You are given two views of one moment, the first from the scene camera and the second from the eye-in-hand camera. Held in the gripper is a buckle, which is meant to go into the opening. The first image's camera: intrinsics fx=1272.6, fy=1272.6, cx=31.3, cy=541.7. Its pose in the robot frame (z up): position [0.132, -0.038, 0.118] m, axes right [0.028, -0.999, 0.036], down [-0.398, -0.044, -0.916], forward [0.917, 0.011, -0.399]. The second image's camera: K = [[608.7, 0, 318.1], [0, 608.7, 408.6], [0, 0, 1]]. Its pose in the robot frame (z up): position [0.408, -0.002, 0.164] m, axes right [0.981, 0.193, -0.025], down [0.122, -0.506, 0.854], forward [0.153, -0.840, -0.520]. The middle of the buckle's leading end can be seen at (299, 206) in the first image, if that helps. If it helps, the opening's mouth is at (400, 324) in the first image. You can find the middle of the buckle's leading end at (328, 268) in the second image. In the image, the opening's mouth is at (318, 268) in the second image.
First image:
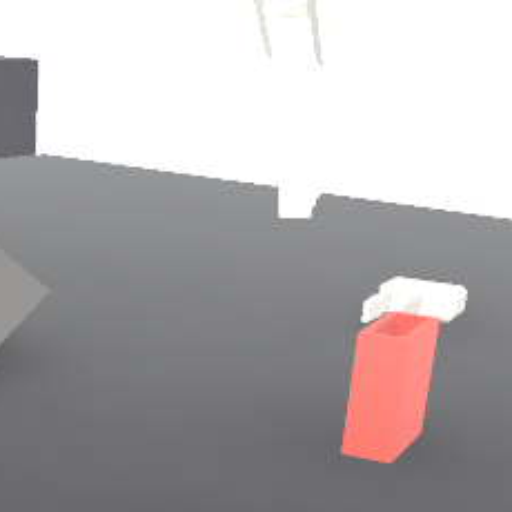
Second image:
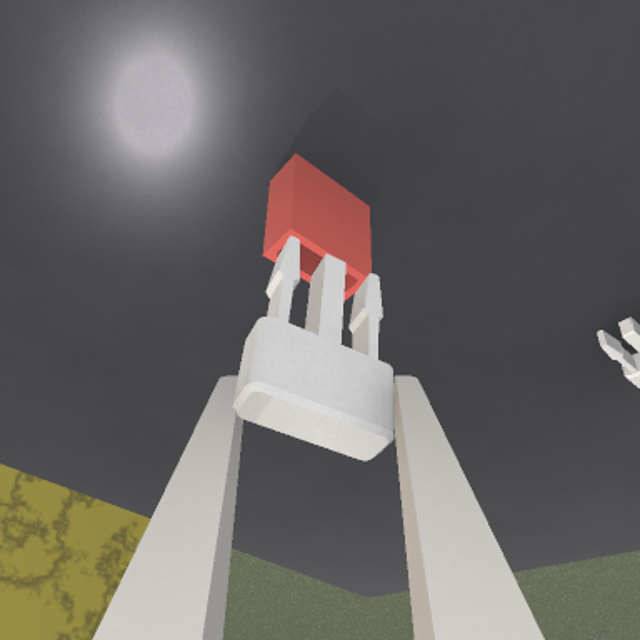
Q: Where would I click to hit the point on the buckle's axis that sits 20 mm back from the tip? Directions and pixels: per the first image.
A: (300, 113)
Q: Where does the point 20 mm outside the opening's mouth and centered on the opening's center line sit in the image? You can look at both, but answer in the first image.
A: (413, 238)
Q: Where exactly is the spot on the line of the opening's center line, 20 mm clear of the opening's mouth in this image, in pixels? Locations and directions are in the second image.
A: (316, 327)
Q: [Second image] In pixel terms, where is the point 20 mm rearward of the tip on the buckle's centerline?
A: (322, 338)
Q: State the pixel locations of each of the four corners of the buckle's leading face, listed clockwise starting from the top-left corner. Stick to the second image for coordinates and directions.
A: (290, 235), (379, 276), (363, 298), (276, 260)
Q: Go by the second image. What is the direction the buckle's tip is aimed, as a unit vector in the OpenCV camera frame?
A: [0.07, -0.78, 0.62]
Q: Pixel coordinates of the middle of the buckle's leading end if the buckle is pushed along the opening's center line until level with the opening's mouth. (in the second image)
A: (330, 182)
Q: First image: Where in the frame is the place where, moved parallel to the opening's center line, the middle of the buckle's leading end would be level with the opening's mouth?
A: (286, 322)
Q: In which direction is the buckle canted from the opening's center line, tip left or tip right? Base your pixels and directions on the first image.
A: right
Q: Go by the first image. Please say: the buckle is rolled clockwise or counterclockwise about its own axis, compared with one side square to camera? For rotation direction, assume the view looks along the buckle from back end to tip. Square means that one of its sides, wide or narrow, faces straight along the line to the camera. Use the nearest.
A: clockwise
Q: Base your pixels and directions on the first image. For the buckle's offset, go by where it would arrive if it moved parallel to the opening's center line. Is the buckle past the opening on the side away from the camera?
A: No
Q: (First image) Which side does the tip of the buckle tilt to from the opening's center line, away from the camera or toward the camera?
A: away
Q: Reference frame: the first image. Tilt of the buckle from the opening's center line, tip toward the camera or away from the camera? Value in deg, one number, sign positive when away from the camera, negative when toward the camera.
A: +5
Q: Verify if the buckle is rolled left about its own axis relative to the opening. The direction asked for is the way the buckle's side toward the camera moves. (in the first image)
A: no
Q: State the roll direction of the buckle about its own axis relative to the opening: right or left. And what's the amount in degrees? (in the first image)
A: 13 degrees right
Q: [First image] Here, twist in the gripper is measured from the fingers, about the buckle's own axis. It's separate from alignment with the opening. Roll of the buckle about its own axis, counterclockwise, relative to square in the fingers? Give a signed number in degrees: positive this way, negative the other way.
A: -27
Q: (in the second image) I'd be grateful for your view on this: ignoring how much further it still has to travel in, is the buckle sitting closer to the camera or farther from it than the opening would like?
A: closer
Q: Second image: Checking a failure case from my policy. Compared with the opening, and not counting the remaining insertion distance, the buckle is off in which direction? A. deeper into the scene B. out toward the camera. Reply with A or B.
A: B
